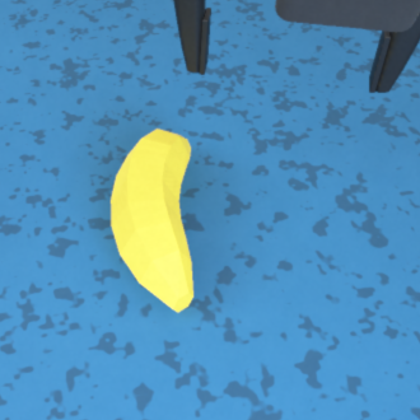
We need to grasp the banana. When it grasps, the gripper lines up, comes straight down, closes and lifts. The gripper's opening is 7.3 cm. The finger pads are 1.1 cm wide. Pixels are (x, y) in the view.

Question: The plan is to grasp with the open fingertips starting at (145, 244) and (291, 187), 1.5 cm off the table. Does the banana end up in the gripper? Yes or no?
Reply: No
